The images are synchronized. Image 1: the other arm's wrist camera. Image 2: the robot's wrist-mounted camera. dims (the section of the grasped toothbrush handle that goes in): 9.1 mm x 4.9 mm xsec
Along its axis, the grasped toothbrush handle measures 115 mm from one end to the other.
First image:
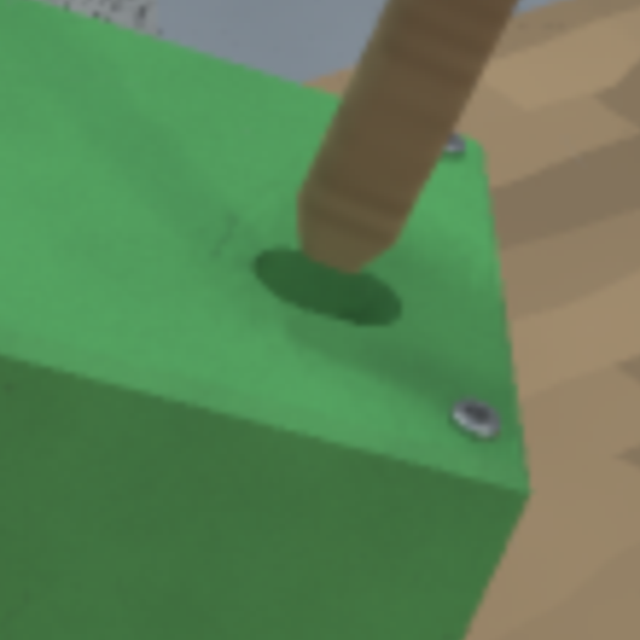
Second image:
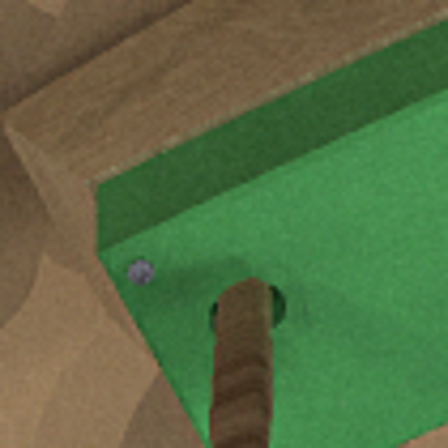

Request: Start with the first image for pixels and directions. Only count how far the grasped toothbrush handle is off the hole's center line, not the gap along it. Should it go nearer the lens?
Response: No
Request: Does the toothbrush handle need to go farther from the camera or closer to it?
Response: Farther from the camera, by 8 mm.
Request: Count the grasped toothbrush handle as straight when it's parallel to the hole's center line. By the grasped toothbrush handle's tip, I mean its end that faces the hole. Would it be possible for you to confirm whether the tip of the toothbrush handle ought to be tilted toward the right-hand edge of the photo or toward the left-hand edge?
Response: It ought to be tilted toward the right-hand edge.
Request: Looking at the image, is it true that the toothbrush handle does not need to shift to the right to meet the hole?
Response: No
